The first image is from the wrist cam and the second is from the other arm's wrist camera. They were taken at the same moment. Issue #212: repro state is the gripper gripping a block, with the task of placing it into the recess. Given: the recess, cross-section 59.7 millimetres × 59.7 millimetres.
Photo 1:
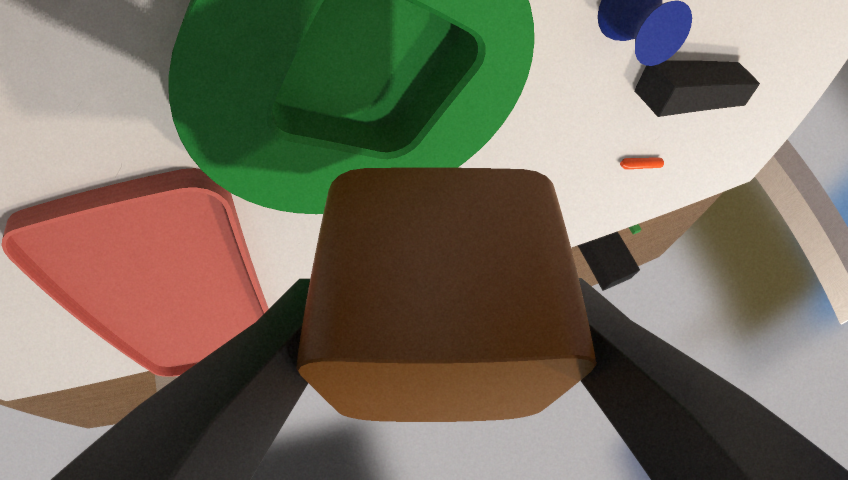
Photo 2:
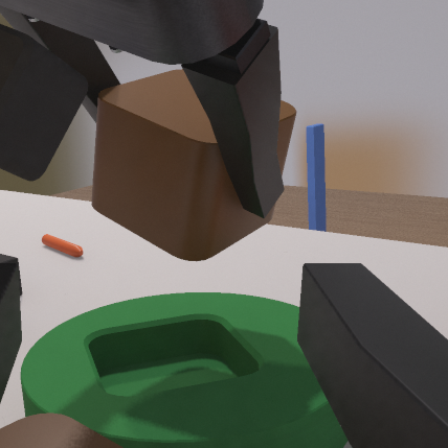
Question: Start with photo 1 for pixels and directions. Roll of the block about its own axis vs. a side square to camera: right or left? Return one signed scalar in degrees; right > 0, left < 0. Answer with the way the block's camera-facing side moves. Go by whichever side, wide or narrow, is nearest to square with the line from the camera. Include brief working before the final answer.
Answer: Across its leading end, its midline runs from (341, 241) to (538, 241)
Square to the camera, that would run from (342, 243) to (539, 238)
So it's rolled about 3° right
Answer: 3
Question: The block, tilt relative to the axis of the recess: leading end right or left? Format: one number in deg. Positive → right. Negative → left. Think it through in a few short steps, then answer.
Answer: Leading end at (440, 240)
30 mm back along its center line: (443, 336)
If it were straight, that would be at (480, 334)
The difference has a component of 34.1 px left
At about 3.88 px/mm, that's 34.1 / 3.88 = 8.8 mm
Its rear end leans asin(8.8 / 30) = 17° that way, so its leading end points right
Answer: 17
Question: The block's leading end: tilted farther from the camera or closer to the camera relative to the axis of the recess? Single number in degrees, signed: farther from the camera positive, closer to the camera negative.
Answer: 12
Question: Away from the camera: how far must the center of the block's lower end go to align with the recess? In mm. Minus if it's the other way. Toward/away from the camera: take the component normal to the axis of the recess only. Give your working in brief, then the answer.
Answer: Photo 1: leading end at (440, 240), recess at (377, 84)
Photo 2: leading end at (182, 209), recess at (168, 349)
Let g be the gap along the axis, d the offset away from photo 1's camera, and s the offset to the right in photo 1
s ≈ -1.7 mm
In photo 1 it looks 47.9 mm out along the axis: 0.62 g + 0.79 d + 0.01 s = 47.9
In photo 2 it looks 55.5 mm out along the axis: 0.91 g + 0.37 d + 0.19 s = 55.5
Solving: g = 53.9 mm, d = 18.4 mm
Answer: -18.4
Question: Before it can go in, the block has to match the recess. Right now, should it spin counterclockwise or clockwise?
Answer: clockwise
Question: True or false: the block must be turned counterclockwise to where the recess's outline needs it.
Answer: False
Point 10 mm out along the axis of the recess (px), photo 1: (385, 101)
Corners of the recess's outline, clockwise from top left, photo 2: (84, 333), (214, 312), (268, 368), (108, 398)
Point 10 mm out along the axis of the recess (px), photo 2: (166, 326)
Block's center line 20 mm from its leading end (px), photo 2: (188, 165)
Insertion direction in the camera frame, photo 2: [0.08, 0.97, 0.21]
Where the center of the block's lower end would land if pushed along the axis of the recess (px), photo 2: (190, 331)
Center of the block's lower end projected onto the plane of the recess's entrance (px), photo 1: (389, 121)
